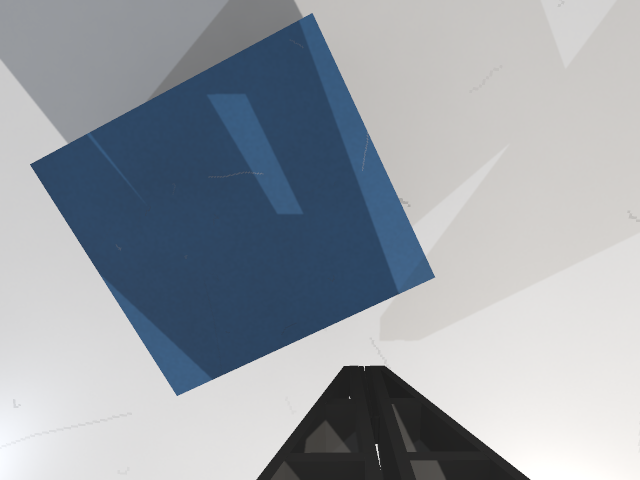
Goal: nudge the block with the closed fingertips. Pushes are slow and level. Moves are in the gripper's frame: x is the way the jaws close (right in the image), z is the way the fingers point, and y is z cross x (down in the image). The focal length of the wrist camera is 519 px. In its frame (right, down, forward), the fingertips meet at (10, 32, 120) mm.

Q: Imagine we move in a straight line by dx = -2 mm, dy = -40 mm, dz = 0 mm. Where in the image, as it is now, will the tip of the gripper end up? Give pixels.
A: (358, 209)

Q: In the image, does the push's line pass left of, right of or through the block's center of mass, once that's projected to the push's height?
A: Right of it

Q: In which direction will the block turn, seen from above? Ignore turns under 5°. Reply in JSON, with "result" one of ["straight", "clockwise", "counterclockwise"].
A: {"result": "counterclockwise"}

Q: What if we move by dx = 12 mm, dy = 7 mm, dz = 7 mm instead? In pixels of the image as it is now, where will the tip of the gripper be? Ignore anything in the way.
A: (409, 387)

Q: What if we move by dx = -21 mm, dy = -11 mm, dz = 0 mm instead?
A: (271, 332)

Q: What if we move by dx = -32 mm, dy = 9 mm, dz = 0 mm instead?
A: (227, 412)
